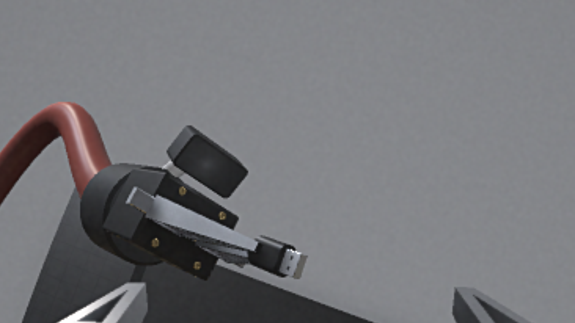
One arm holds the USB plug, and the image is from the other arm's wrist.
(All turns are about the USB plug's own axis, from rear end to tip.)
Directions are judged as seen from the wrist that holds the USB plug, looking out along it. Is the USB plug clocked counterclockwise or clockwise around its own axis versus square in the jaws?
Clockwise
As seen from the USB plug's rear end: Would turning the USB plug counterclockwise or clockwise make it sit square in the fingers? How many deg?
11° counterclockwise
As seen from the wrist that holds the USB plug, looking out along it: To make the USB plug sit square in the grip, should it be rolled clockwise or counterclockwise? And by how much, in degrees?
11° counterclockwise
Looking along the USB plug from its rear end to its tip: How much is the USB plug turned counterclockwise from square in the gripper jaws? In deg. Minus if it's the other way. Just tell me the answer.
-11
